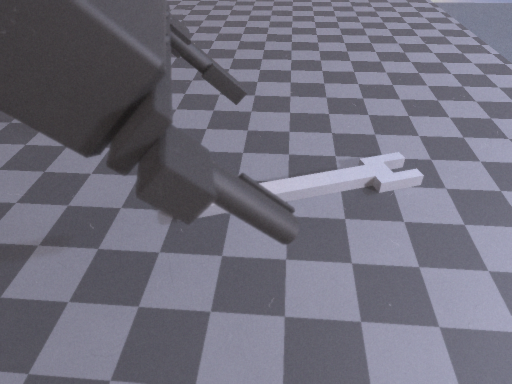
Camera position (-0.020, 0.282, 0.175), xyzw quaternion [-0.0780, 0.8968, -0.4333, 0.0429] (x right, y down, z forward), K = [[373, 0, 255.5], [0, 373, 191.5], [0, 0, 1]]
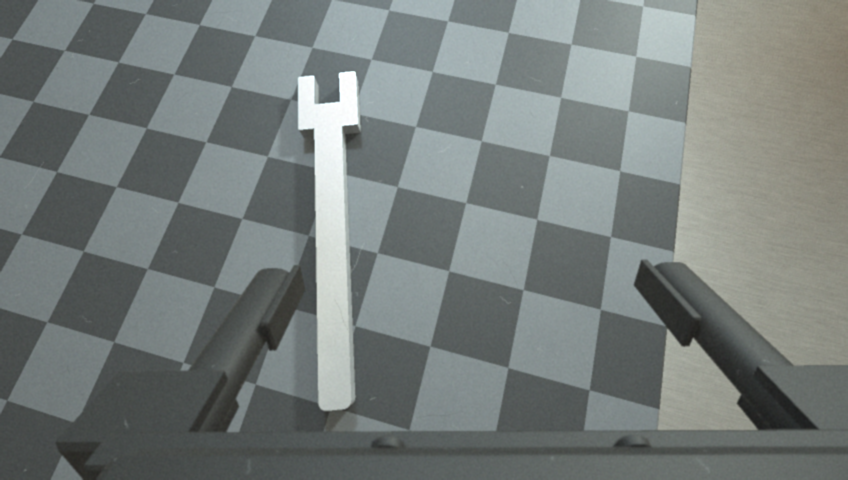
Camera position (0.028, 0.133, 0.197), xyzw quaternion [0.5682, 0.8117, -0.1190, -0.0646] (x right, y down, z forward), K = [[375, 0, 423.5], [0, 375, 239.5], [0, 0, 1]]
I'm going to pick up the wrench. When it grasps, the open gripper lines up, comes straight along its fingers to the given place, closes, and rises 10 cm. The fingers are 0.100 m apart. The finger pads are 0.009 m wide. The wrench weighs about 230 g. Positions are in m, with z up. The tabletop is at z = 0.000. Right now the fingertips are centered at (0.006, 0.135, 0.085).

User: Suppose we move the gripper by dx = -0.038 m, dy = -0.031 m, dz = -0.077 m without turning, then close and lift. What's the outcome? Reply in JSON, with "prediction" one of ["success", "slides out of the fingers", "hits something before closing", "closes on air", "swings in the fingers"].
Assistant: {"prediction": "hits something before closing"}

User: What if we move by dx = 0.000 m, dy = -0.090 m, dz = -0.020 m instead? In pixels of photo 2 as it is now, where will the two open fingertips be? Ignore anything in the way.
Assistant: (111, 207) and (369, 201)

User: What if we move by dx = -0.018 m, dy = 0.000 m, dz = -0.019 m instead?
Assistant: (339, 240) and (618, 235)

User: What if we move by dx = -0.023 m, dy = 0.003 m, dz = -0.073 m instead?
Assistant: (377, 261) and (577, 257)

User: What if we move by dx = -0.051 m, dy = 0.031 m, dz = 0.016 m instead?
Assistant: (456, 139) and (815, 130)
